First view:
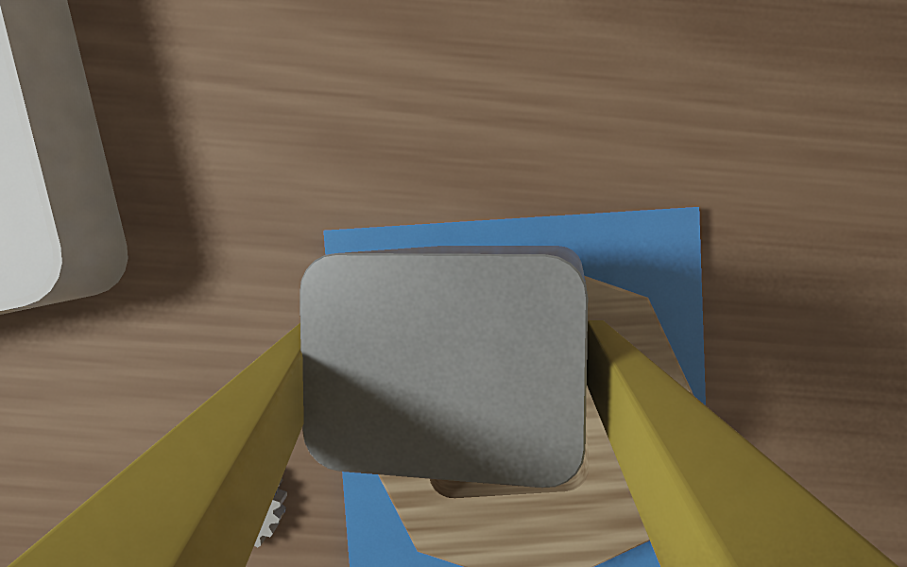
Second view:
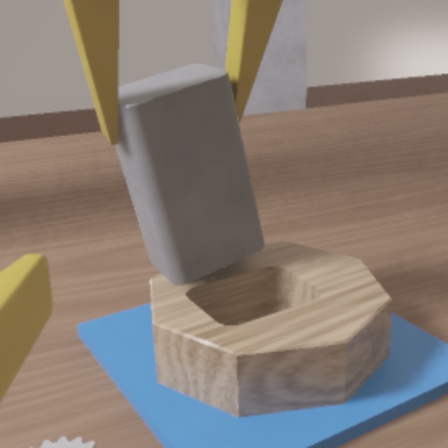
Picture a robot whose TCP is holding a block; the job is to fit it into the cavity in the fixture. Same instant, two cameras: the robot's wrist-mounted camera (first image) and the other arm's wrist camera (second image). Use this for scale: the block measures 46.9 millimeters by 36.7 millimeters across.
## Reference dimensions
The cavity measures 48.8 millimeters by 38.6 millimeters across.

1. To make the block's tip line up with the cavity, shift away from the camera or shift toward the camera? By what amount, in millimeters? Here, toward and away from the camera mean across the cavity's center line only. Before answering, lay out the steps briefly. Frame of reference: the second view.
The second view: tip at [207, 252], cavity at [253, 293]
The first view: tip at [499, 309], cavity at [506, 433]
Let g be the gap along the axis, d the offset away from the second view's camera, and s the offset to the right in the second view
s ≈ -19.4 mm
In the second view it looks 18.9 mm out along the axis: 0.89 g + 0.45 d + 0.02 s = 18.9
In the first view it looks -34.1 mm out along the axis: 0.32 g - 0.71 d + 0.63 s = -34.1
Solving: g = 5.0 mm, d = 33.1 mm
Answer: Toward, 33.1 mm

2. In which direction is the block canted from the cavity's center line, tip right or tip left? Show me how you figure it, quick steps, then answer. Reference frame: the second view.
Tip at [207, 252]
50 mm back along its center line: [181, 152]
If it were straight, that would be at [202, 146]
The difference has a component of 20.6 px left
At about 2.33 px/mm, that's 20.6 / 2.33 = 8.8 mm
Its back end leans asin(8.8 / 50) = 10° that way, so its tip points right
Answer: Right

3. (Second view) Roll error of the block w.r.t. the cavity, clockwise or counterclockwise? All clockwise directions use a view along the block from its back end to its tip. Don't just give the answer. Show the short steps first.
Across its tip, its midline runs from [160, 273] to [250, 233]
Matched to the cavity, that would run from [162, 274] to [249, 232]
So it's rolled about 4° clockwise
Answer: Clockwise

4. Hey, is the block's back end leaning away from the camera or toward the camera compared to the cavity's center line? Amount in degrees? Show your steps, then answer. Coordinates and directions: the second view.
If it were straight, the block would be seen about 67° from end-on
It's seen about 62° from end-on
Its back end leans 67 - 62 = 5° toward the camera, so its tip points away from the camera
Answer: Toward, 5 degrees

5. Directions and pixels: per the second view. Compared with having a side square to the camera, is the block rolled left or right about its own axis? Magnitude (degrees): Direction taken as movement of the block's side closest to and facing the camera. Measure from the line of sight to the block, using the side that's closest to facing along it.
Right, 19 degrees
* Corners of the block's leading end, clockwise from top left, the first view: [420, 245], [582, 245], [580, 375], [421, 368]
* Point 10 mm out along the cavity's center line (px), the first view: [509, 444]
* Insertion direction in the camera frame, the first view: [0.00, -0.07, 1.00]
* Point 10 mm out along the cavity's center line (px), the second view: [252, 271]
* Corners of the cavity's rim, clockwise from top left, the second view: [179, 291], [275, 263], [328, 295], [225, 329]
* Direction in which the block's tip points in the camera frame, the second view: [0.19, 0.88, 0.43]
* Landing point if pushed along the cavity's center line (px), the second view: [207, 262]
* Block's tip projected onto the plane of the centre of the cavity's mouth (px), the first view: [497, 307]

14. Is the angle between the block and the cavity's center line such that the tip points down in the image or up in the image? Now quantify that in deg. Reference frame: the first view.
0 degrees

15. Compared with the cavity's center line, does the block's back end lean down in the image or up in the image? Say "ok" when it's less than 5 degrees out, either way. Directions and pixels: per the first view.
ok
